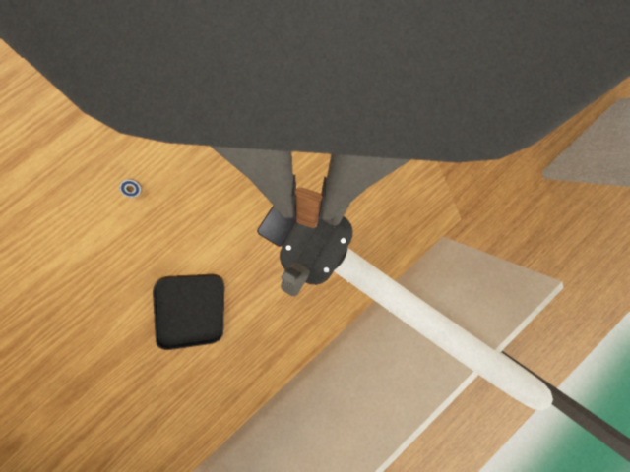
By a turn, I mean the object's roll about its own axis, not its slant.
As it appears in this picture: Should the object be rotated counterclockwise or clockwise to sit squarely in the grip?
Counterclockwise

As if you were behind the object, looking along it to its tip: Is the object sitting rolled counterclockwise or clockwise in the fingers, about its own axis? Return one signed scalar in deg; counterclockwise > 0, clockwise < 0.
-15

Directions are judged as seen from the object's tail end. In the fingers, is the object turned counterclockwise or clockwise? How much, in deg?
15° clockwise
